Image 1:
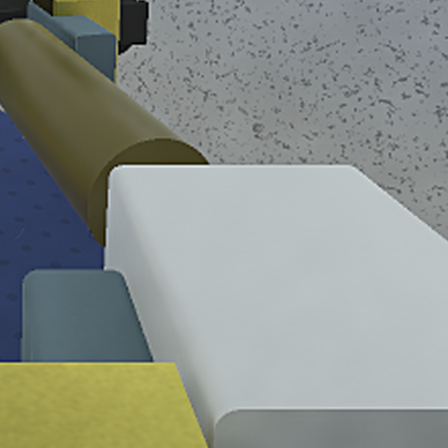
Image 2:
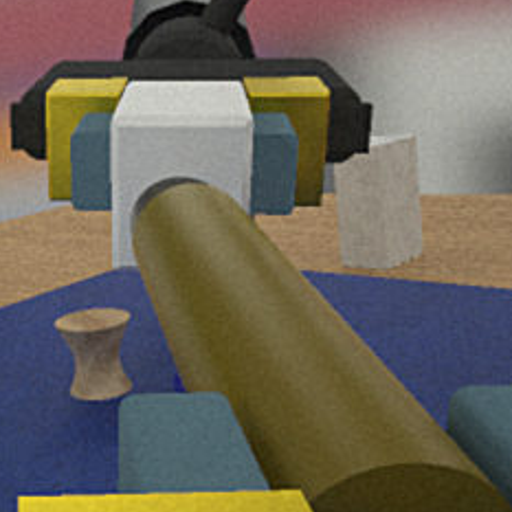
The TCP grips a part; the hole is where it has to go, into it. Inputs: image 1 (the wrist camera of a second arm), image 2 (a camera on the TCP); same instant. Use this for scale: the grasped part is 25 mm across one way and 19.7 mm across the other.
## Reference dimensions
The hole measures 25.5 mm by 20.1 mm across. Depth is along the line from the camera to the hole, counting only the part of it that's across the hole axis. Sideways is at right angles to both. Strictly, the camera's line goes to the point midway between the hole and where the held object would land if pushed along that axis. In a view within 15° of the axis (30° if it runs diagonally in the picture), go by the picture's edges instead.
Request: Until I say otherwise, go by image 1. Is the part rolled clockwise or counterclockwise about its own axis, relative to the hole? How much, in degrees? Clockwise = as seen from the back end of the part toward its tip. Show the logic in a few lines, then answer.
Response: Across its tip, its midline runs from (88, 214) to (215, 190)
Matched to the hole, that would run from (87, 207) to (215, 196)
So it's rolled about 6° clockwise
So: clockwise, 6°
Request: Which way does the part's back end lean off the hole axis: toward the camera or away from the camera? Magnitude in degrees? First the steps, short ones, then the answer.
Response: Tip at (152, 202)
50 mm back along its center line: (69, 113)
If it were straight, that would be at (108, 117)
The difference has a component of 22.5 px toward the camera
At about 3.87 px/mm, that's 22.5 / 3.87 = 5.8 mm
Its back end leans asin(5.8 / 50) = 7° that way, so its tip points away from the camera
So: toward, 7°
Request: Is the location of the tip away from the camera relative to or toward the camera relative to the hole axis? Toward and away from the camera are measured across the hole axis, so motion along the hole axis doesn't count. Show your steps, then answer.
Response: Image 1: tip at (152, 202), hole at (210, 332)
Image 2: tip at (190, 240), hole at (180, 225)
Let g be the gap along the axis, d the offset away from image 1's camera, and s the offset to the right in image 1
s ≈ 1.3 mm
In image 1 it looks 24.4 mm out along the axis: 0.6 g - 0.8 d + 0.01 s = 24.4
In image 2 it looks 3.0 mm out along the axis: 0.33 g + 0.85 d - 0.42 s = 3.0
Solving: g = 30.4 mm, d = -7.6 mm
So: toward
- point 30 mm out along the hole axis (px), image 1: (164, 239)
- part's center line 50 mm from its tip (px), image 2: (253, 342)
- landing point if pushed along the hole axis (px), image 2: (191, 197)
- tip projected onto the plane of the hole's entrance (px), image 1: (197, 288)
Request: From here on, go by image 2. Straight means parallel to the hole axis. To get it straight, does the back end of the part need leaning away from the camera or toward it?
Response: Away from the camera
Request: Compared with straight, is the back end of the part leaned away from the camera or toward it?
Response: Toward the camera
